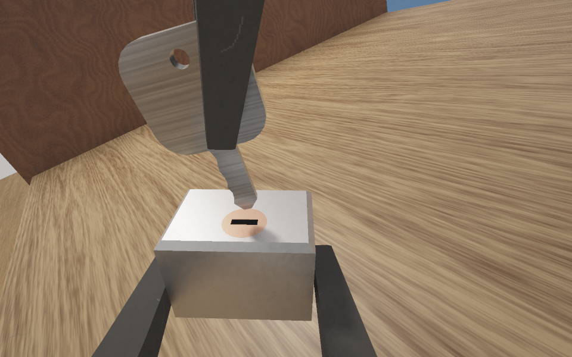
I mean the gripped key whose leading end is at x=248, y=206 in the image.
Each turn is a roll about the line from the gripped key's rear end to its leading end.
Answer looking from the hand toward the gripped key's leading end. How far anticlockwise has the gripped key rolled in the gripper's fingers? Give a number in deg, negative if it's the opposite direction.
-16

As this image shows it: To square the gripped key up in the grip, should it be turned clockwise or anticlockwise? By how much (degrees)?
16° anticlockwise

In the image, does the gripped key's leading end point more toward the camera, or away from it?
away

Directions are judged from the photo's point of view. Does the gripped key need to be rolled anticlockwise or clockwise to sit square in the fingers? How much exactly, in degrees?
16° anticlockwise
